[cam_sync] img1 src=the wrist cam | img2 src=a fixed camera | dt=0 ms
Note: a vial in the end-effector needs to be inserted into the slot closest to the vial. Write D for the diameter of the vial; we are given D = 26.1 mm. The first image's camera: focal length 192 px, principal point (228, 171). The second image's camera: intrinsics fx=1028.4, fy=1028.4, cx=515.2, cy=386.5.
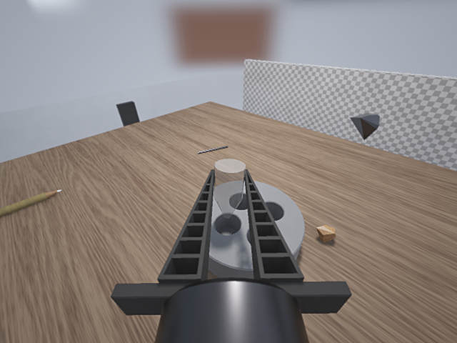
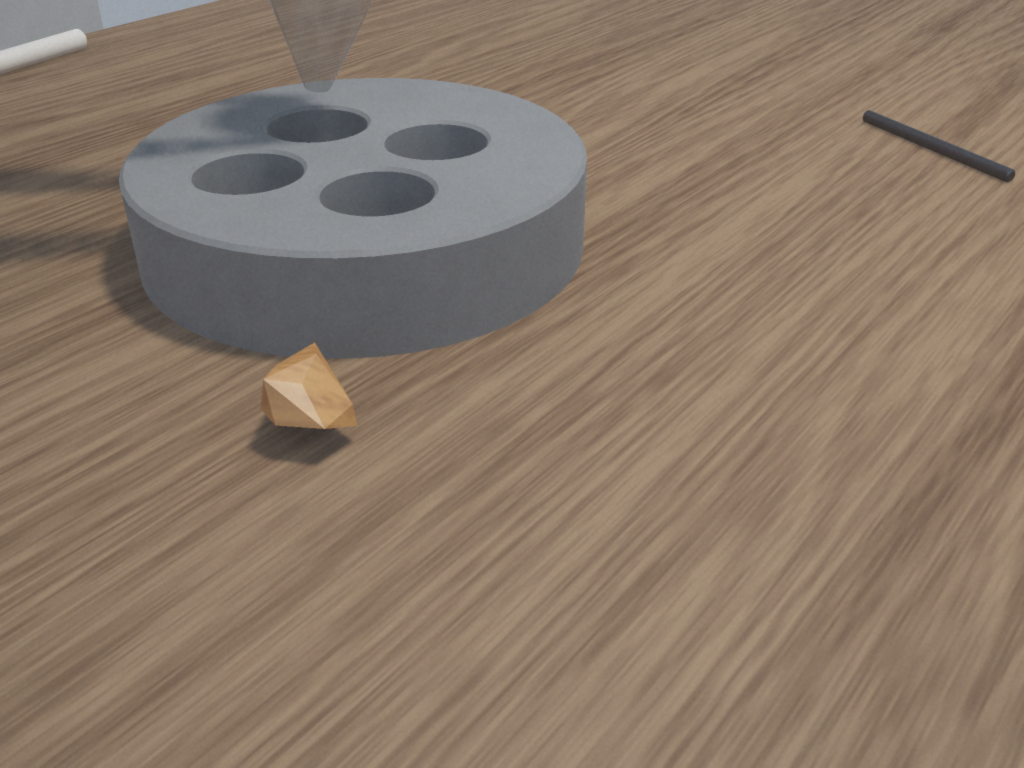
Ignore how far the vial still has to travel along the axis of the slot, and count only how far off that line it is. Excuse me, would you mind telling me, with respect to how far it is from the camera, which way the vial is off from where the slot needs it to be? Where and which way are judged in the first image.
Too far from the camera

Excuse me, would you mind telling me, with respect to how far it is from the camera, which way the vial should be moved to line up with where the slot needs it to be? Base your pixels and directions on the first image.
Nearer the camera

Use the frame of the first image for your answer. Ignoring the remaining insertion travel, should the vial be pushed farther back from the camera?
No.

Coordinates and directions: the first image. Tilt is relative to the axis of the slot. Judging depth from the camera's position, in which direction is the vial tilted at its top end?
Away from the camera's position

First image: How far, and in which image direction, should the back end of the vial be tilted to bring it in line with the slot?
4° to the left

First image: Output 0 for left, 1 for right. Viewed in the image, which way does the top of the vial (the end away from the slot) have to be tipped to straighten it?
0

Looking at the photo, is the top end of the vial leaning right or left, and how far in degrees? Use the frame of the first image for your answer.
Right, 4°
